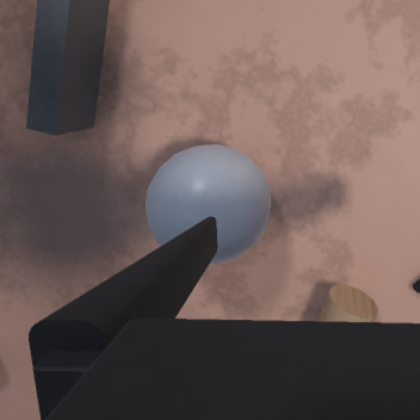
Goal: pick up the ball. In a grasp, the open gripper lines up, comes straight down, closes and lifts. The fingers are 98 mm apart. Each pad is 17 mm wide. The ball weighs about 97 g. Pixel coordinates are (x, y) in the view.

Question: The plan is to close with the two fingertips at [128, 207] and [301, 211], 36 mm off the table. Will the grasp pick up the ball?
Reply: Yes.
